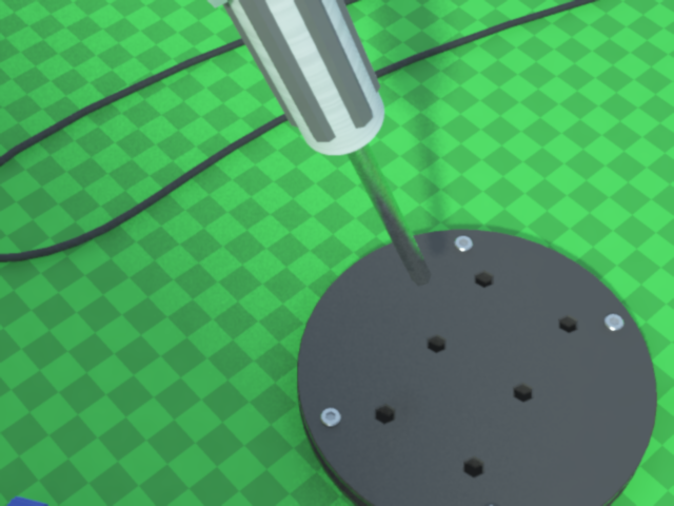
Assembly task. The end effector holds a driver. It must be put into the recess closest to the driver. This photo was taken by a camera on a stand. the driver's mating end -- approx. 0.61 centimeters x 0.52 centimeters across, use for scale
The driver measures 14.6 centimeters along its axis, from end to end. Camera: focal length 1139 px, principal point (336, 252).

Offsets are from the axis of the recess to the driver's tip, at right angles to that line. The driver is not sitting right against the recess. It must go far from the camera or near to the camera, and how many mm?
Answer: Far from the camera, by 1.8 mm.
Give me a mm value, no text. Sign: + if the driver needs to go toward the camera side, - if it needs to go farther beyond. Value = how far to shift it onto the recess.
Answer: -1.8
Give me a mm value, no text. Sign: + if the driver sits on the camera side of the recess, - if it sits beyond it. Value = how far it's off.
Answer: 1.8
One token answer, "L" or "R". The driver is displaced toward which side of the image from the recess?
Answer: L
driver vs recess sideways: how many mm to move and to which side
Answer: 7.3 mm, right
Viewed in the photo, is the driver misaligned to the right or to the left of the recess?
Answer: Left
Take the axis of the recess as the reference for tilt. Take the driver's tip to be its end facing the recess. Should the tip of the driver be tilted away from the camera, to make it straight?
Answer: No
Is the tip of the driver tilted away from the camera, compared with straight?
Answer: Yes
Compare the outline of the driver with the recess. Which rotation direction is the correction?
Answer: Counterclockwise
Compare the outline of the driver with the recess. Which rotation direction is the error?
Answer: Clockwise
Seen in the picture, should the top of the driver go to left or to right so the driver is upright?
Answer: right
